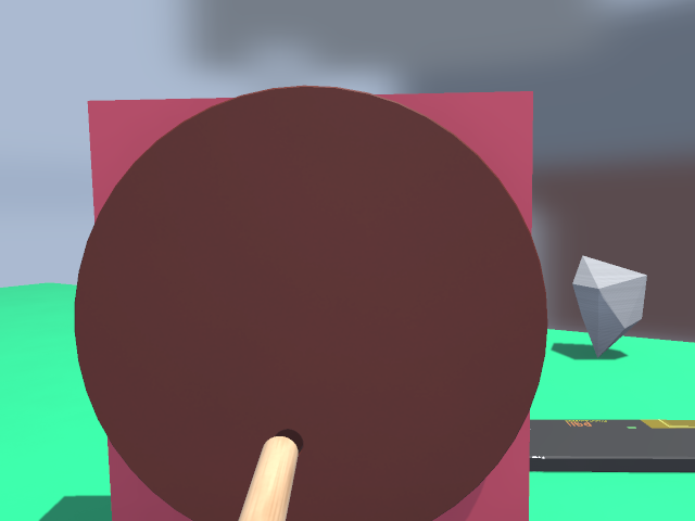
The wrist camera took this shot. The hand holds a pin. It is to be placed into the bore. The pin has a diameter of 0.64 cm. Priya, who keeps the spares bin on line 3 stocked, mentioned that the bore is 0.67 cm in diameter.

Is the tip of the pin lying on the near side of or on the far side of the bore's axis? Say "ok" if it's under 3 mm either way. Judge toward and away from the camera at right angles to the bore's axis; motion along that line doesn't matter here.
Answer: Near side

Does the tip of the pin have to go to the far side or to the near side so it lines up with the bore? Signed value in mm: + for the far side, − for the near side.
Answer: +10

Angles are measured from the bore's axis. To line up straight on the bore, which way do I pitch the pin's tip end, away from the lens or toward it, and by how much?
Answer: Away from the lens, 4°

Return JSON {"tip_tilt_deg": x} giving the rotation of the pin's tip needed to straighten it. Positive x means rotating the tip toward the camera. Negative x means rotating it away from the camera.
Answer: {"tip_tilt_deg": -4}

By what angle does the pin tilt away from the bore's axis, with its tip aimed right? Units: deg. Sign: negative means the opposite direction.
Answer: -1
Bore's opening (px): (287, 444)
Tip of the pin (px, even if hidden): (280, 450)
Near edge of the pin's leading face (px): (284, 438)
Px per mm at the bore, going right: 4.4
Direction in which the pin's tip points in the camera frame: [0.00, -0.15, 0.99]

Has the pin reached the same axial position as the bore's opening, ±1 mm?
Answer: No
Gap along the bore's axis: 23 mm
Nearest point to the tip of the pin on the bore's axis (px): (270, 505)
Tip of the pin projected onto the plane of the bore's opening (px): (296, 401)
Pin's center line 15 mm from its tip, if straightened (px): (265, 500)
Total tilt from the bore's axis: 4°
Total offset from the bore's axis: 10 mm
